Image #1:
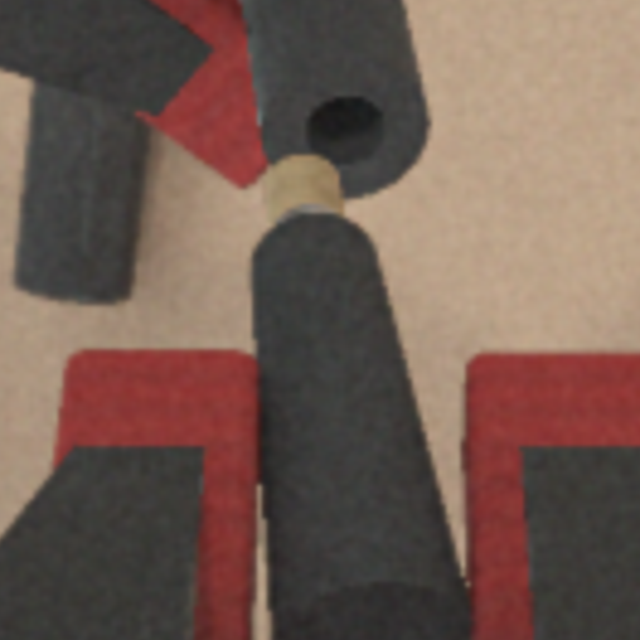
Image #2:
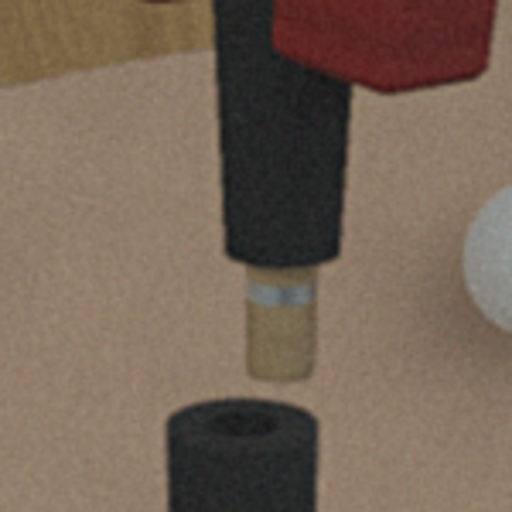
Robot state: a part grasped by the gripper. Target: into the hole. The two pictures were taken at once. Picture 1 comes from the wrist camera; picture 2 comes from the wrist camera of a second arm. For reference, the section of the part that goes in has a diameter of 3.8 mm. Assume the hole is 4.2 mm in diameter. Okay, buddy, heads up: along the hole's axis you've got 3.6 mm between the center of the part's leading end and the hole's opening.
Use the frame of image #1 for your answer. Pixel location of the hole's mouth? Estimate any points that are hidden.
(345, 130)

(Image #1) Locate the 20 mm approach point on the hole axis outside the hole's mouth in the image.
(391, 384)

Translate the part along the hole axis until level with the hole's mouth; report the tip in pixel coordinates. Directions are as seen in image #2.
(280, 434)

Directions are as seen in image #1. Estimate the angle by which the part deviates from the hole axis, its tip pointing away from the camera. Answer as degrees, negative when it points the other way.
0

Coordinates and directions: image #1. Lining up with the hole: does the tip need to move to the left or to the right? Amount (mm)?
2.6 mm right

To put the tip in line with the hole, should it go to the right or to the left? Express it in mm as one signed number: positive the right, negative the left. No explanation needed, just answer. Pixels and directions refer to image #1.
2.6

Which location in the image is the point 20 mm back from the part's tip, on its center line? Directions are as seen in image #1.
(343, 450)

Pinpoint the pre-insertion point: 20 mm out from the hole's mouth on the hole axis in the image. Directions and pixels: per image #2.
(243, 49)

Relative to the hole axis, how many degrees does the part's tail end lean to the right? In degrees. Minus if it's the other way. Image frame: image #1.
0

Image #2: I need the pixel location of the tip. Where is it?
(281, 372)

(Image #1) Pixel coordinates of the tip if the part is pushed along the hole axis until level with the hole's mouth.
(294, 143)

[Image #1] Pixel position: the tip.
(301, 184)

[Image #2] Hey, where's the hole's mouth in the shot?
(242, 424)

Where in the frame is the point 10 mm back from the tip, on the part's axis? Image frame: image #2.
(283, 185)
